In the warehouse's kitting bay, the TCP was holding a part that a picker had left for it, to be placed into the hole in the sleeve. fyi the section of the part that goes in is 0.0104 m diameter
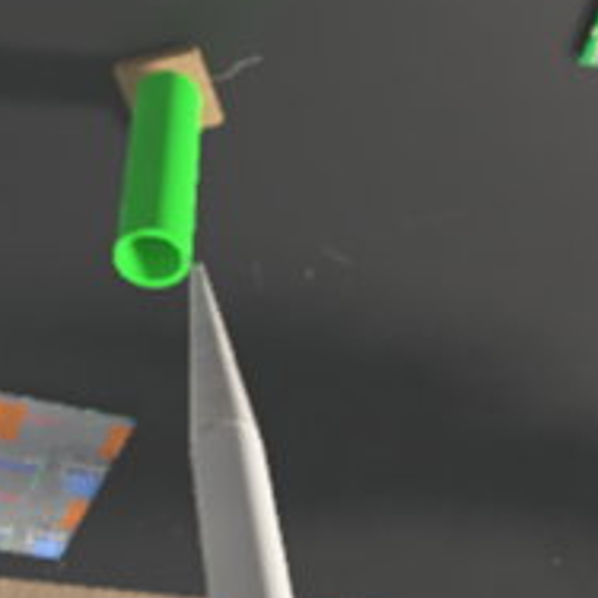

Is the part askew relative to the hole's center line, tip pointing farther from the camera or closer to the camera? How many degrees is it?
Farther, 9.1°
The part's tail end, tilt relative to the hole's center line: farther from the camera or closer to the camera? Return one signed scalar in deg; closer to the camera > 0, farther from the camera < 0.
9.1
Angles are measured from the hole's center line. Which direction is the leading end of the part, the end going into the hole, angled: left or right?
left
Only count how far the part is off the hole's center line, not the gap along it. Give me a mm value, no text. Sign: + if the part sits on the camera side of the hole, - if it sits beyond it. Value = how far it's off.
6
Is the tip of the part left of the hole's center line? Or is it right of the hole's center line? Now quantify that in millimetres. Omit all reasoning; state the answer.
Right, 8 mm
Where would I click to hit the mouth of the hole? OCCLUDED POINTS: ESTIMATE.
[152, 258]
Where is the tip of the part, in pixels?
[196, 266]
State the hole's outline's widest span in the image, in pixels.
62 px
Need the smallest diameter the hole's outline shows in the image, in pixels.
46 px
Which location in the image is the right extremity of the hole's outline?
[183, 261]
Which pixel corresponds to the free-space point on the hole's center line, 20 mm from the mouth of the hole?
[145, 333]
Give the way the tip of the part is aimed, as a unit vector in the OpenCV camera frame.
[-0.14, -0.69, 0.71]
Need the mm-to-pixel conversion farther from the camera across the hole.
3.8
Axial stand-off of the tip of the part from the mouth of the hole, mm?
7 mm
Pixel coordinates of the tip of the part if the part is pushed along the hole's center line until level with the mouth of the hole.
[198, 240]
